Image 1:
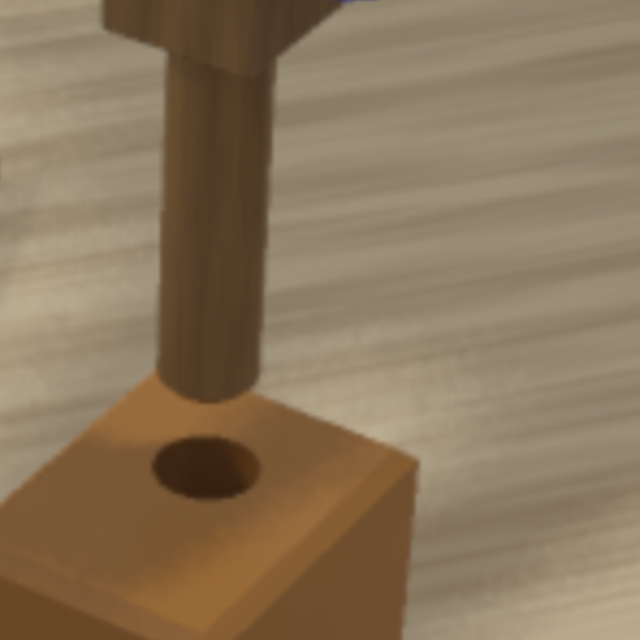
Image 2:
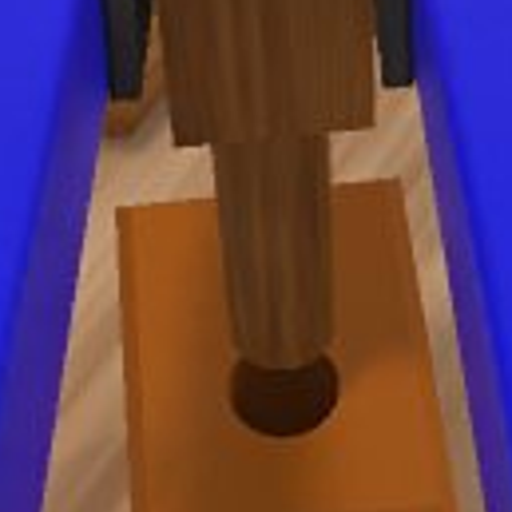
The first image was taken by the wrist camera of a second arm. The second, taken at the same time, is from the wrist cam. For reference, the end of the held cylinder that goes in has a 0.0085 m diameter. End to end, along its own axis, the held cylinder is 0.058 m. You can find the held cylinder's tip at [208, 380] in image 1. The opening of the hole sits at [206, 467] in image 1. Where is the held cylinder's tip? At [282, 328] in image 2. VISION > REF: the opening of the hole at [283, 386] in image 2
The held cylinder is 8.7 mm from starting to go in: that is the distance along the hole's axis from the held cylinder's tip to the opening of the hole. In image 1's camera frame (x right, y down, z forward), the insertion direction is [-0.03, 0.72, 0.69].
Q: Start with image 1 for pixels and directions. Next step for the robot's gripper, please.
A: It's lined up and straight, so push it straight in.
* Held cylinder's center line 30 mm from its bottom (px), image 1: [221, 55]
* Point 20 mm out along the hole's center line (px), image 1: [216, 264]
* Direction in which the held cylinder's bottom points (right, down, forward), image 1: [-0.02, 0.73, 0.69]
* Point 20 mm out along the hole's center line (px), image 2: [272, 245]
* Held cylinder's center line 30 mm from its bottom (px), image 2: [267, 90]
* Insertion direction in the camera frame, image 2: [0.05, 0.72, 0.69]
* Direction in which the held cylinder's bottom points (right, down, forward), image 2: [0.05, 0.72, 0.69]
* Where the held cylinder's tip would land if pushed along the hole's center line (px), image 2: [287, 386]
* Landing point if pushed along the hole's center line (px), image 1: [204, 466]
